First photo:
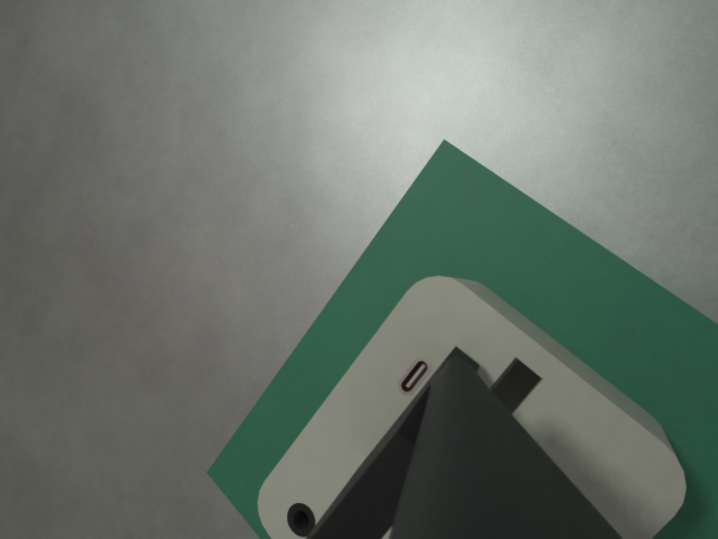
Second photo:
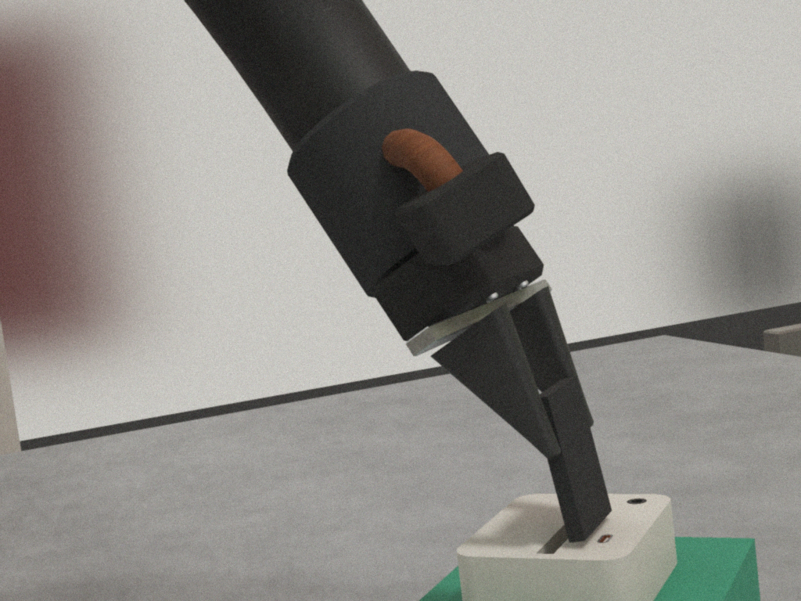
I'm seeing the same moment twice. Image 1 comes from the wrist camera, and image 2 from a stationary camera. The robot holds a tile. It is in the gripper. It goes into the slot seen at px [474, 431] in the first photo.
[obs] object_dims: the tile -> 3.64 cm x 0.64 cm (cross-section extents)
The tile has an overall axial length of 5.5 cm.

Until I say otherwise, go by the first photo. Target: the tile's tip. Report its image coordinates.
(417, 417)
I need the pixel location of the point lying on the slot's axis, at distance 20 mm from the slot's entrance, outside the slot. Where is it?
(451, 457)
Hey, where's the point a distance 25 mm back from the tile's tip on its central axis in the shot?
(390, 461)
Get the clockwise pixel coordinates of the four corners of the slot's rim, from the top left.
(515, 357), (542, 378), (436, 502), (413, 479)
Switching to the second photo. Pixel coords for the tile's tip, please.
(591, 526)
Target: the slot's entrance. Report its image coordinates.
(560, 537)
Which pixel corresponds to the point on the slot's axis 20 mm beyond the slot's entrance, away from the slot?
(554, 486)
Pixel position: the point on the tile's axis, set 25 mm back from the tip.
(574, 463)
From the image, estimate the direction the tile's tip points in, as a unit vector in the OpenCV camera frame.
[0.26, 0.97, 0.03]
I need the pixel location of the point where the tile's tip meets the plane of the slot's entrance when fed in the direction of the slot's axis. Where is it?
(592, 533)
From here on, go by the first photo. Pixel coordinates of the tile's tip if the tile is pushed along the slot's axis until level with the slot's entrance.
(421, 414)
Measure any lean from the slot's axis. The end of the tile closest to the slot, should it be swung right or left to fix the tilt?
It should be swung right.
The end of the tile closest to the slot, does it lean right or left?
It leans left.
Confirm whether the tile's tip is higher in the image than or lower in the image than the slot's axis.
Higher
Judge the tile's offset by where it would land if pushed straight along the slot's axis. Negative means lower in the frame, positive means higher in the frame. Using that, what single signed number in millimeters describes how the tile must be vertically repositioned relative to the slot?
-2.6 mm
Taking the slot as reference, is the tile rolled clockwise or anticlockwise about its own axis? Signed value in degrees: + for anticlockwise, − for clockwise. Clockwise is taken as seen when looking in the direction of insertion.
0
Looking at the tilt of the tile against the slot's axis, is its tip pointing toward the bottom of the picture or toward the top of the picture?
Up
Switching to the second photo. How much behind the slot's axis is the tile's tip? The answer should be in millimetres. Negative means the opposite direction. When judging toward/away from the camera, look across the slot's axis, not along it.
1.7
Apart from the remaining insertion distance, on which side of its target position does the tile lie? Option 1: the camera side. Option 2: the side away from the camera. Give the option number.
2
